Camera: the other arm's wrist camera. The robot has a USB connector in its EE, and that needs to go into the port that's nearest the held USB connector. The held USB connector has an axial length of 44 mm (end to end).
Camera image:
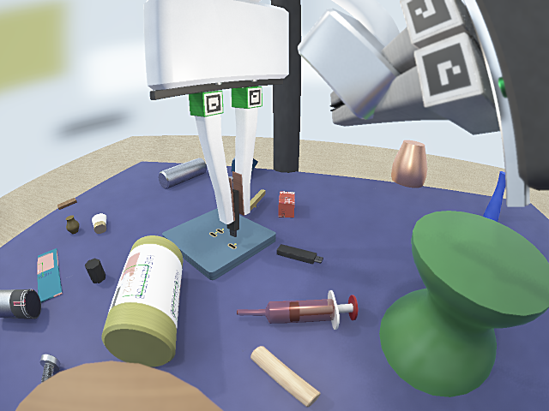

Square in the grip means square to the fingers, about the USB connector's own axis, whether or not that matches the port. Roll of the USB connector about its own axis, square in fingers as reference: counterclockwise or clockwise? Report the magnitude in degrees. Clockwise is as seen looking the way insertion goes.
Can't tell exactly from this view: probably between 16° clockwise and 31° counterclockwise. A closer look or another angle would help.
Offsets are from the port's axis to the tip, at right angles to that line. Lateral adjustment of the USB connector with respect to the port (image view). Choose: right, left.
Left
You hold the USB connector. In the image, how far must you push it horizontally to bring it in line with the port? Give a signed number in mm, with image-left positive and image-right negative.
+1.9 mm
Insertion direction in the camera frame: [-0.01, 0.89, 0.45]
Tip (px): [233, 235]
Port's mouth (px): [232, 246]
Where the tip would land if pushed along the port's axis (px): [234, 245]
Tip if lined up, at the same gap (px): [231, 236]
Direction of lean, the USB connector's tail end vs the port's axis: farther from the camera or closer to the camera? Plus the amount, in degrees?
Hard to tell from this view: probably between 14° closer and 17° farther. A closer look or another angle would help.
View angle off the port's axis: 55°
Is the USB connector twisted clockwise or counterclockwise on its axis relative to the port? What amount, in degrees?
Unclear from this view: somewhere between 34° clockwise and 13° counterclockwise. A closer look or another angle would help.
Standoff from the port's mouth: 11.2 mm
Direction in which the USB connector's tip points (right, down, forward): [-0.03, 0.96, 0.29]
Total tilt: 10°
